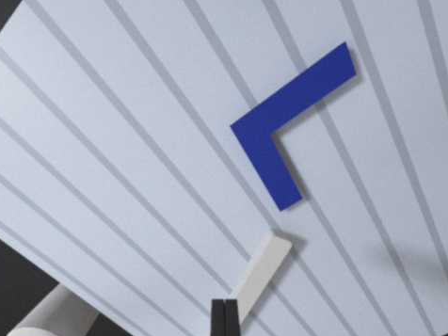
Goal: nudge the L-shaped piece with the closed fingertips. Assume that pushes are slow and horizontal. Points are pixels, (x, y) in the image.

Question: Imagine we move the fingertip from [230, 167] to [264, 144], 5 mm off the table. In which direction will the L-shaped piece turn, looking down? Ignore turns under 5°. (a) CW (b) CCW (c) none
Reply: c
